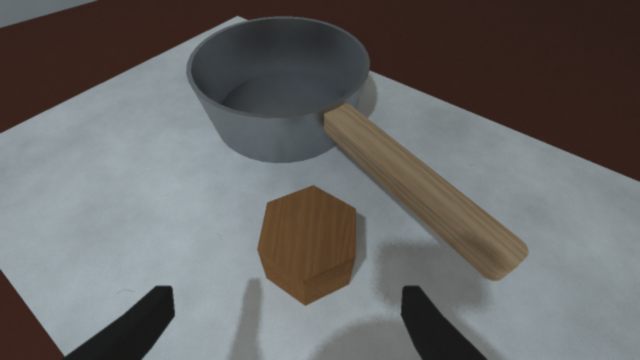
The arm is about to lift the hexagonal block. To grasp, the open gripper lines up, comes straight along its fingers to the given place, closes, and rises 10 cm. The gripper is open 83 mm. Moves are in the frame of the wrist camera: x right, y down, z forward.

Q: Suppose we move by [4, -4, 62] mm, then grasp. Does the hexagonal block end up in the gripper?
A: Yes.
